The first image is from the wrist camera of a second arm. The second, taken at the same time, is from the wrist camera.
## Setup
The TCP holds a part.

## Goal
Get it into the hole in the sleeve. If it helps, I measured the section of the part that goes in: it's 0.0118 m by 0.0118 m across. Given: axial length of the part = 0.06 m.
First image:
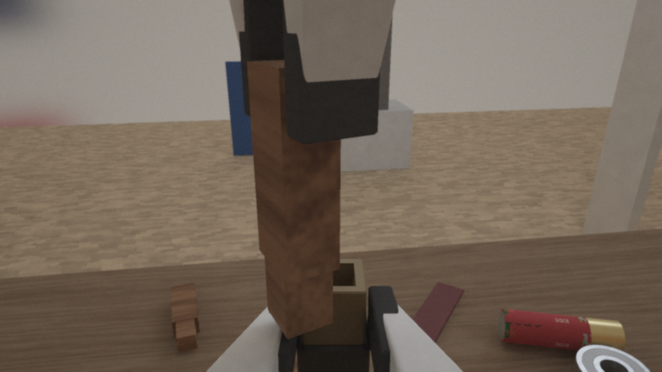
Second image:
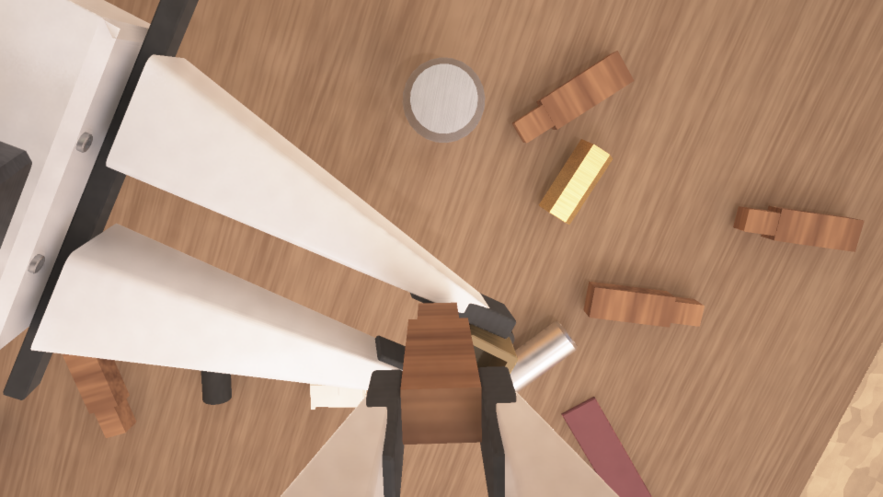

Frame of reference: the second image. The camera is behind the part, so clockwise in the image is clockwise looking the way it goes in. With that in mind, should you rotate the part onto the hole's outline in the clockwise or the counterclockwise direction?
Rotate it in the clockwise direction.
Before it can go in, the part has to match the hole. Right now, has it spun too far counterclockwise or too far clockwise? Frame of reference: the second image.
counterclockwise
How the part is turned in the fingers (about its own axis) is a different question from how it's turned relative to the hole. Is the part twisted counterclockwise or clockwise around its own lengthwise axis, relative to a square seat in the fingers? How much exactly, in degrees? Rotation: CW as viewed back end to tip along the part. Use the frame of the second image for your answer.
0°
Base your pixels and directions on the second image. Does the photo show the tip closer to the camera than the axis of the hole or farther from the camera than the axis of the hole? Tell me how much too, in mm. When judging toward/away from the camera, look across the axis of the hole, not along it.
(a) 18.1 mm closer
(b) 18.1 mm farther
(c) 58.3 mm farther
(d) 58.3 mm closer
a
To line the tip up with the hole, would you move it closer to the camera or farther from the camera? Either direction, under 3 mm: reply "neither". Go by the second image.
Farther
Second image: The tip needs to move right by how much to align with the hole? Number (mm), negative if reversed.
11.4
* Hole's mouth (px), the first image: (333, 274)
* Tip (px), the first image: (299, 317)
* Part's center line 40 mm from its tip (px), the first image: (294, 159)
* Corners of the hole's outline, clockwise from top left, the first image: (312, 263), (353, 263), (356, 286), (311, 286)
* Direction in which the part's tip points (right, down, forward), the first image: [0.00, 0.94, 0.35]
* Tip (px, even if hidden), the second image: (438, 320)
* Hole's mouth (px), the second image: (481, 369)
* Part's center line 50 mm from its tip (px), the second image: (440, 395)
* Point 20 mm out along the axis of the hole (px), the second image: (487, 399)
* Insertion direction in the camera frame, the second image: [-0.02, -0.21, 0.98]
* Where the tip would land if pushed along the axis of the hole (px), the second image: (438, 320)
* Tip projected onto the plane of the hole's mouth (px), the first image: (299, 318)
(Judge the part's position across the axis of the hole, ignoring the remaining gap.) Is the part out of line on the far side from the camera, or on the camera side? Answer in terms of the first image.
On the camera side, 19.4 mm.
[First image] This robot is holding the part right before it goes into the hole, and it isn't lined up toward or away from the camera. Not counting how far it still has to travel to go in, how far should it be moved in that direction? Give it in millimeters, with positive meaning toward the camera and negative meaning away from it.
-19.4 mm
